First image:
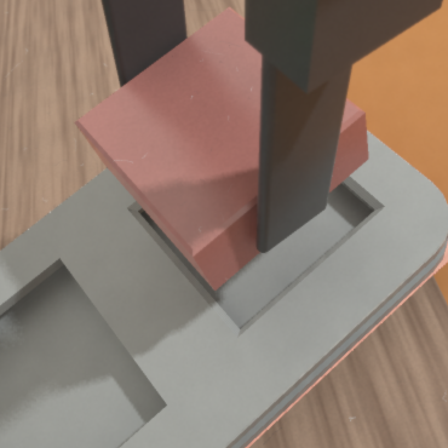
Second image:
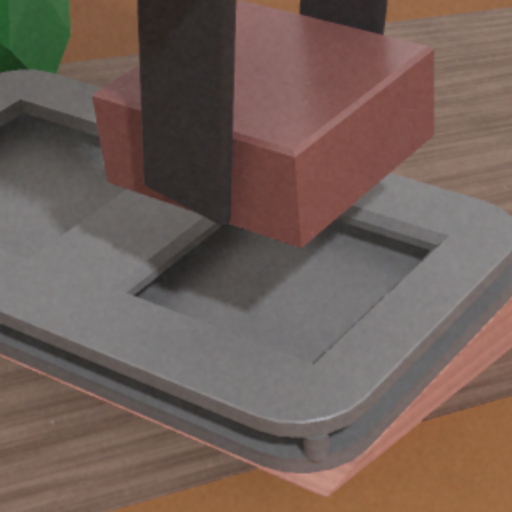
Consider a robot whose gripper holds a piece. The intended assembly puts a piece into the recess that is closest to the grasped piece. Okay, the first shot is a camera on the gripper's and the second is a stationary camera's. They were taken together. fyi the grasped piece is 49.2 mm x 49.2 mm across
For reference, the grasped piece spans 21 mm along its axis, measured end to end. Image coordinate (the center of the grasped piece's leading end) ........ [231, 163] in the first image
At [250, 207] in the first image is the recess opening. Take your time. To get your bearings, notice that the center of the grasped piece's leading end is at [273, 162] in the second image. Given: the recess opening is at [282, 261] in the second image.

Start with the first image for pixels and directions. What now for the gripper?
It's lined up and straight, so push it straight in.
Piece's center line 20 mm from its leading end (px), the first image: [213, 119]
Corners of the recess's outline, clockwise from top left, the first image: [135, 208], [261, 107], [374, 206], [238, 327]
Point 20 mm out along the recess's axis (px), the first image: [236, 172]
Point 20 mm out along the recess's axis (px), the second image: [275, 182]
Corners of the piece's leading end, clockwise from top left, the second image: [114, 185], [249, 90], [427, 140], [300, 248]
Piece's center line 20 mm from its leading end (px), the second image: [265, 74]
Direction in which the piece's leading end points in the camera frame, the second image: [0.05, 0.75, 0.66]
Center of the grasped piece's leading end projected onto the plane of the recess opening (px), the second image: [282, 261]
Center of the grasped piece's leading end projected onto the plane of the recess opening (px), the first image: [250, 207]
